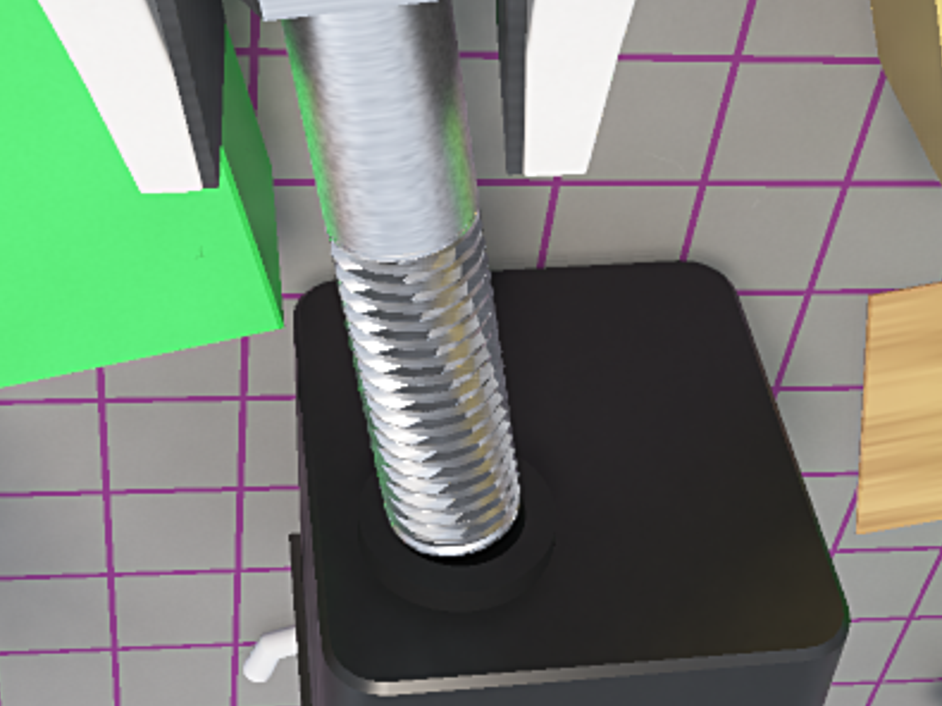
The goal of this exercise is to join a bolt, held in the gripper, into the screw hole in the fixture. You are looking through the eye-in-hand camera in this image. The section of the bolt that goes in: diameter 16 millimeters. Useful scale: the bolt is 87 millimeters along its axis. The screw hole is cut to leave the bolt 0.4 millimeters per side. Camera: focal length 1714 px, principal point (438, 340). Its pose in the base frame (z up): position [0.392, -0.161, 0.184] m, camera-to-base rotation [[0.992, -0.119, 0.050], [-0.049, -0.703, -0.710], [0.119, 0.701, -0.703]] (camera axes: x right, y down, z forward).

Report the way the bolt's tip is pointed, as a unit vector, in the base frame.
[0.07, -1.00, 0.06]

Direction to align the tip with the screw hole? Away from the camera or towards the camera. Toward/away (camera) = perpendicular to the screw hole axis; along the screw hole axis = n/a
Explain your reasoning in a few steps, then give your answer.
Tip at (454, 507), screw hole at (457, 511)
Gap along the axis ≈ 9.2 mm
Pushed straight in, it lands at (450, 556)
Its miss has a component of 45.1 px towards the camera
Scale that way ≈ 6.43 px/mm
Offset = 45.1 / 6.43 = 7.0 mm
Final answer: away

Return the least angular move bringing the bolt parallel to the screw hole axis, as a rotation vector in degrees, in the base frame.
[4, 0, -9]

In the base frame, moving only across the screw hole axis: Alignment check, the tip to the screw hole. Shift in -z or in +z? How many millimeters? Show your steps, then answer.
Move right ≈ 0.4 mm, along [0.98, -0.08, 0.18]
Move away from the camera ≈ 7.0 mm, along [0.18, -0.01, -0.98]
z: 0.4 × 0.18 + 7.0 × -0.98 = -6.8 mm
Final answer: 6.8 mm -z

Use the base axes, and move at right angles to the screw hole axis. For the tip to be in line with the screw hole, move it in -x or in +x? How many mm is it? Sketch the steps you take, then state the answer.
Move right ≈ 0.4 mm, along [0.98, -0.08, 0.18]
Move away from the camera ≈ 7.0 mm, along [0.18, -0.01, -0.98]
x: 0.4 × 0.98 + 7.0 × 0.18 = 1.7 mm
Final answer: 1.7 mm +x

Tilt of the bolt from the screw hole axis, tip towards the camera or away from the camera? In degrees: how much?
2° towards

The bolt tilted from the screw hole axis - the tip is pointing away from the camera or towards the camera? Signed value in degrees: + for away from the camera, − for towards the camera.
-2

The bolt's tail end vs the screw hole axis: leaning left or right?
left

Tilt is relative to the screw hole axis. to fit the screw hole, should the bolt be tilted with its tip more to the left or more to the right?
left

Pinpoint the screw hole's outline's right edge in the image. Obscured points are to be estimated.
(525, 516)

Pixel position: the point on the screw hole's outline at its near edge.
(454, 566)

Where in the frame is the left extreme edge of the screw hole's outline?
(389, 507)

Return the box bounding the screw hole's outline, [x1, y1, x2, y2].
[389, 460, 525, 566]

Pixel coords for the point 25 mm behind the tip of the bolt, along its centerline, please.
(426, 350)

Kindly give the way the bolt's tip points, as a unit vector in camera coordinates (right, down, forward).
[0.12, 0.73, 0.67]

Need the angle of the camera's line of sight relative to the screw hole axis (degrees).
40
